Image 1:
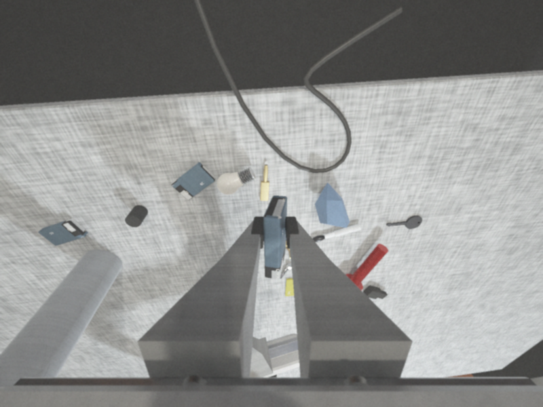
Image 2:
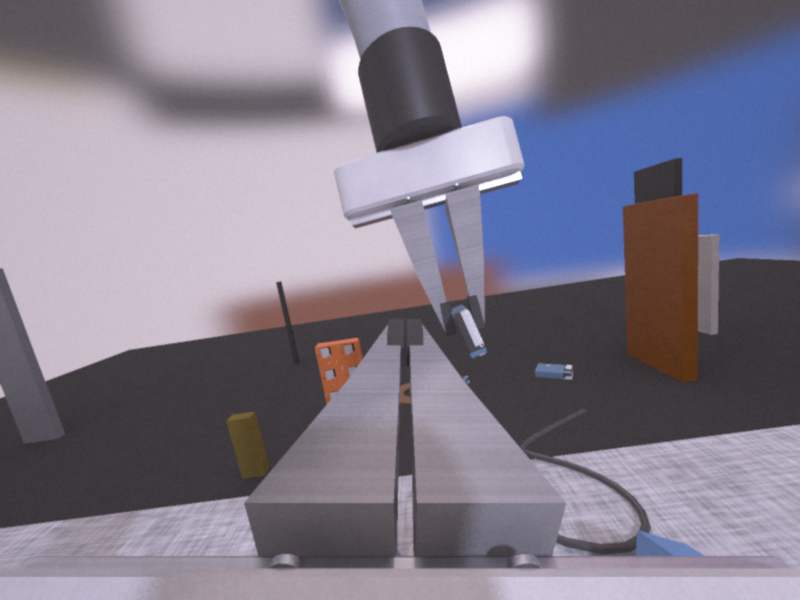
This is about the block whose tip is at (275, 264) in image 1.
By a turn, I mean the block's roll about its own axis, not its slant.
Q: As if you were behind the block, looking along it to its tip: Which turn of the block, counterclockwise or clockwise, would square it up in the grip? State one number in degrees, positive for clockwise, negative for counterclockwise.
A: -10
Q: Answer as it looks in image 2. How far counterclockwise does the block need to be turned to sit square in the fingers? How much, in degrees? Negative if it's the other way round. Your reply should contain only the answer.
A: -10
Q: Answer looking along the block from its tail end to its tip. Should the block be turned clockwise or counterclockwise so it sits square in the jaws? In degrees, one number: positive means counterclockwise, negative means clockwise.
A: +10
